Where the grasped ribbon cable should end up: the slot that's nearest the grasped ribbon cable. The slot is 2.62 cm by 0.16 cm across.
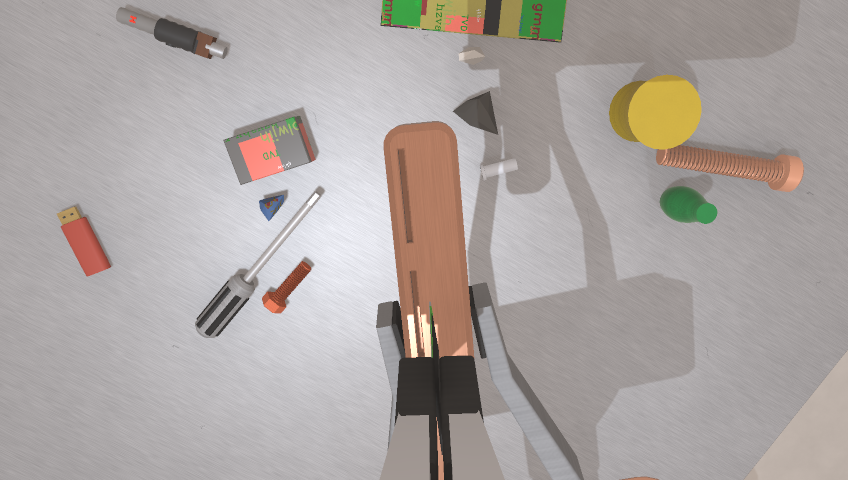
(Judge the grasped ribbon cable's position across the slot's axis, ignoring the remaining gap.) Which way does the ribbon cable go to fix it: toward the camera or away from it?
Toward the camera, 5.7 mm.
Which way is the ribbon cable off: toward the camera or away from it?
Away from the camera, 5.7 mm.
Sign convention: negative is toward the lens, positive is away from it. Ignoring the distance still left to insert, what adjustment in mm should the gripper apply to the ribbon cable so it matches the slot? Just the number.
-5.7
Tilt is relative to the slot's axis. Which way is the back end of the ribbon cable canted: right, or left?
It's canted right.
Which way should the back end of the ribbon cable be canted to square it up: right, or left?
It should be canted left.
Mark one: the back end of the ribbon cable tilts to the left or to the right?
right
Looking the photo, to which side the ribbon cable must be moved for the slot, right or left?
Left
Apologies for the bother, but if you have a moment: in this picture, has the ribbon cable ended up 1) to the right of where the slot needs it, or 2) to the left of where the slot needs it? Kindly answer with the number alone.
1
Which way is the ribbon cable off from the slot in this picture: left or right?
right
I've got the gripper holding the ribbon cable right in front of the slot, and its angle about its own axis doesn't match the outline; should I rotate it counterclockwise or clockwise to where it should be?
Rotate it 3° counterclockwise.
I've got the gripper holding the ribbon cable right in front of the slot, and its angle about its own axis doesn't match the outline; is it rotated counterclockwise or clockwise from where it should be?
It's rotated 3° clockwise from where it should be.
